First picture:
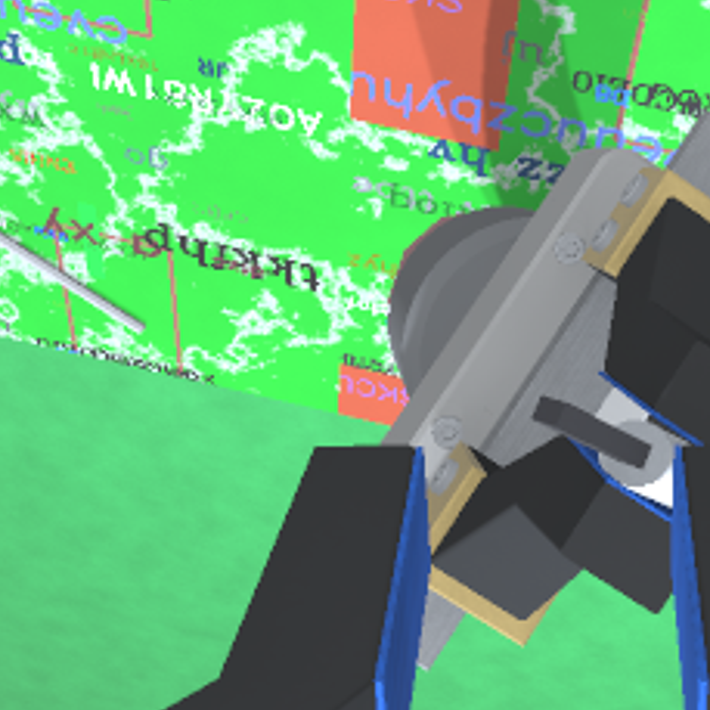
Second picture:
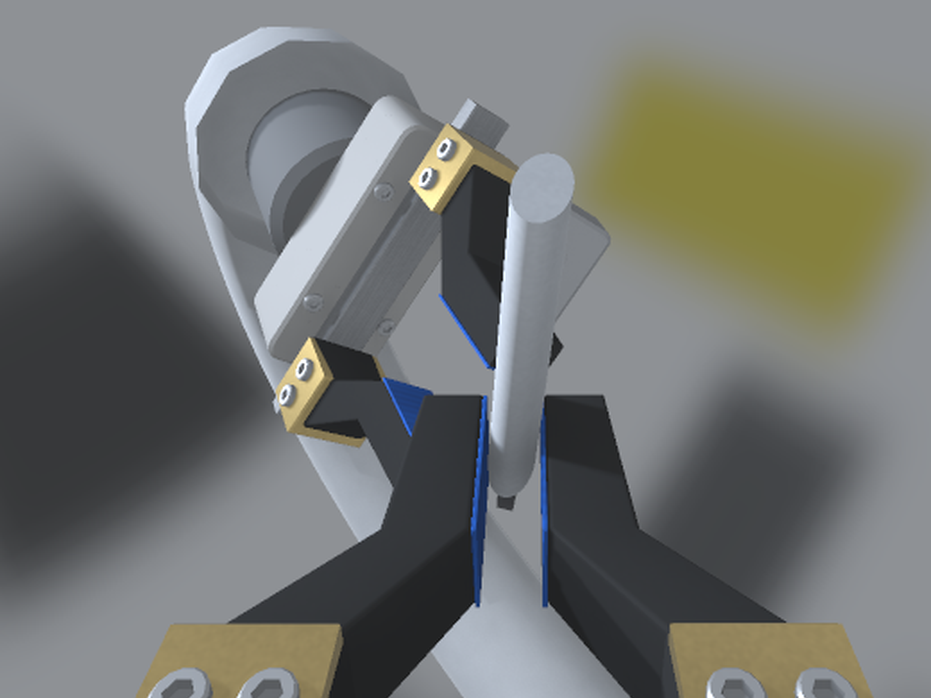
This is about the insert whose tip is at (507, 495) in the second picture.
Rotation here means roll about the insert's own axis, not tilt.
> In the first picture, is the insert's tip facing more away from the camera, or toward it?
toward
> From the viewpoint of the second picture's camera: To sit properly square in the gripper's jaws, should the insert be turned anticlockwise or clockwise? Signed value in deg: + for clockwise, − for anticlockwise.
-12
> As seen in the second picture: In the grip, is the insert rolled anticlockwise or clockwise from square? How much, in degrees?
clockwise, 12°
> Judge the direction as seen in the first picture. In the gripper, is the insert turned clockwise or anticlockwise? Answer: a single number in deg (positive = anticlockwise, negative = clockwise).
12
